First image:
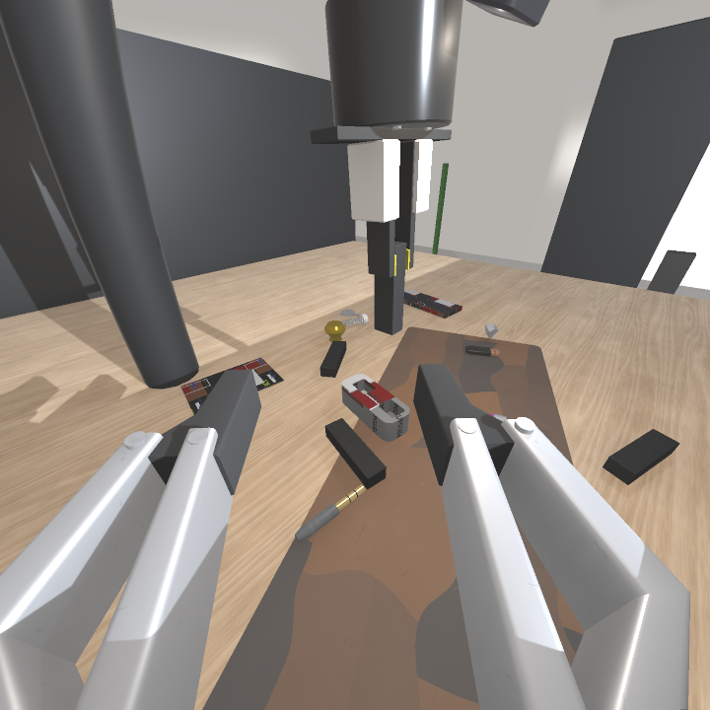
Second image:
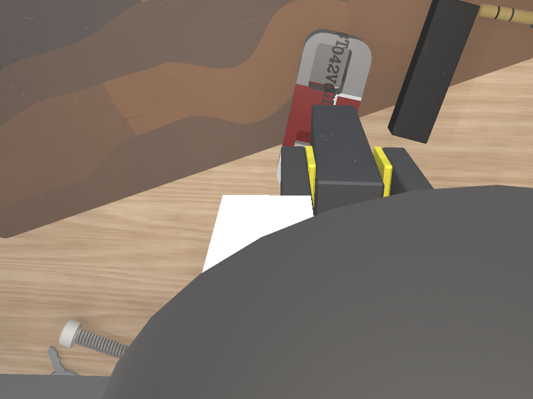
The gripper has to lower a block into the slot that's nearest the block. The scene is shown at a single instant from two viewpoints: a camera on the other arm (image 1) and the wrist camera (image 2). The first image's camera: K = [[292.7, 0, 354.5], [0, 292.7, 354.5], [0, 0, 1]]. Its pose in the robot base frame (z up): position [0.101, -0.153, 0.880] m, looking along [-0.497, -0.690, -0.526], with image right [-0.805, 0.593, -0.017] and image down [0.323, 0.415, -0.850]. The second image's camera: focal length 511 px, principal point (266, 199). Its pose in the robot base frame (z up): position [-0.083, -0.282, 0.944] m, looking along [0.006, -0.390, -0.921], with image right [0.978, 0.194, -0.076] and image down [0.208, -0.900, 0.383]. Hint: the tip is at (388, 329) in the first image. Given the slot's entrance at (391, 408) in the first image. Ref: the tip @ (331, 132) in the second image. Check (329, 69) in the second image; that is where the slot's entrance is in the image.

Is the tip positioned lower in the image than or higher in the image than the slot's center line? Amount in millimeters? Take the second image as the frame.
lower, 10.4 mm
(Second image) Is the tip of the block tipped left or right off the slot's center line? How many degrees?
0°
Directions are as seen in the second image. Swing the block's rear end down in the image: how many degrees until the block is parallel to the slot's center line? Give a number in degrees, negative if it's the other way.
-1
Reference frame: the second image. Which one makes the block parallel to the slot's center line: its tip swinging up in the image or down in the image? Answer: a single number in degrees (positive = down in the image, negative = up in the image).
+1
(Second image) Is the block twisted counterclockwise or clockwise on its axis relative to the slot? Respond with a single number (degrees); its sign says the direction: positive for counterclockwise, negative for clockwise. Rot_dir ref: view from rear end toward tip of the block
+11
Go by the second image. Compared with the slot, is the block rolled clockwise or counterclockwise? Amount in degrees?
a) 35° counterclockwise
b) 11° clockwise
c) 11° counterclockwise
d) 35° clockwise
c
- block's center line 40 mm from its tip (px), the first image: (389, 286)
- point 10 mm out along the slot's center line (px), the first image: (392, 400)
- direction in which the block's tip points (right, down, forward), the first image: [0.04, 0.86, 0.52]
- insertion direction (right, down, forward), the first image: [0.02, 0.85, 0.53]
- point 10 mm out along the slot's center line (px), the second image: (330, 72)
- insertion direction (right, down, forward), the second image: [0.08, -0.38, 0.92]
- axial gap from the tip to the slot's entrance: 87.4 mm
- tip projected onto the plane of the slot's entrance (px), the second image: (324, 89)
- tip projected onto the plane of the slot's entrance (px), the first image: (384, 402)
